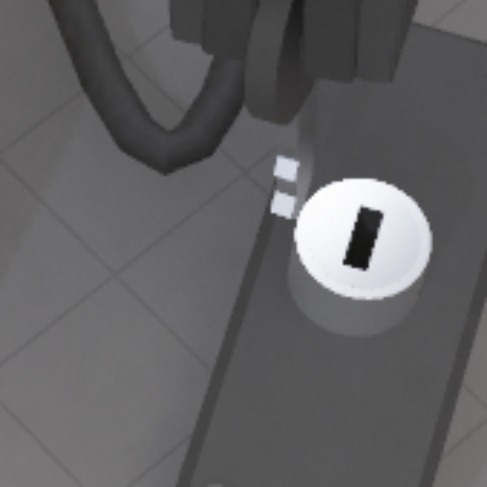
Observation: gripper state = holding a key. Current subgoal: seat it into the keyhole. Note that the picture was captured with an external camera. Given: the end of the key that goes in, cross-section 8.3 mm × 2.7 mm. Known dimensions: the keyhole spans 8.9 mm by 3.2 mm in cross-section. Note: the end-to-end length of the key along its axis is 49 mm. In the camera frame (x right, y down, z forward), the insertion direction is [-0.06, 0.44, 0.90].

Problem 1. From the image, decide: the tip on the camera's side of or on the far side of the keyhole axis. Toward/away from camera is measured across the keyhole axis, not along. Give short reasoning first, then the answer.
Tip at [290, 208], keyhole at [363, 238]
Gap along the axis ≈ 0.5 mm
Pushed straight in, it lands at [290, 210]
Its miss has a component of 11.2 px away from the camera
Scale that way ≈ 6.98 px/mm
Offset = 11.2 / 6.98 = 1.6 mm
Answer: far side
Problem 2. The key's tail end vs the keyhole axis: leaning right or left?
left
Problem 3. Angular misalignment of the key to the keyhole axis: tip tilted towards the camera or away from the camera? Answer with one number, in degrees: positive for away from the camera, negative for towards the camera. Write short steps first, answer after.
Tip at [290, 208]
30 mm back along its center line: [298, 44]
If it were straight, that would be at [315, 86]
The difference has a component of 39.7 px away from the camera
At about 7.28 px/mm, that's 39.7 / 7.28 = 5.5 mm
Its tail end leans asin(5.5 / 30) = 11° that way, so its tip points towards the camera
Answer: -11
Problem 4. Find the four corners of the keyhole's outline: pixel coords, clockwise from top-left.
[360, 205], [384, 212], [366, 271], [341, 264]
